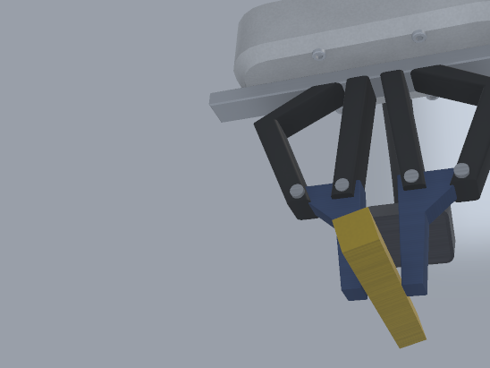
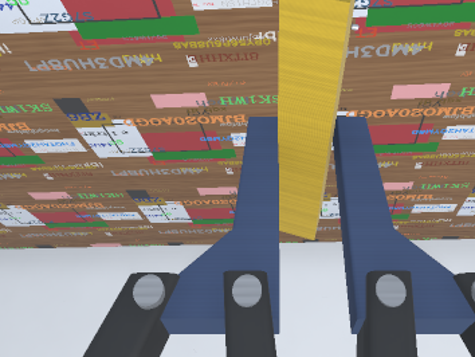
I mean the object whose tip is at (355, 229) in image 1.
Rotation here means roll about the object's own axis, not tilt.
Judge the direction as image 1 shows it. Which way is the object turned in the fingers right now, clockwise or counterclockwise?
Counterclockwise
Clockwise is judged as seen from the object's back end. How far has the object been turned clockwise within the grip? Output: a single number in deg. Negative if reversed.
+16
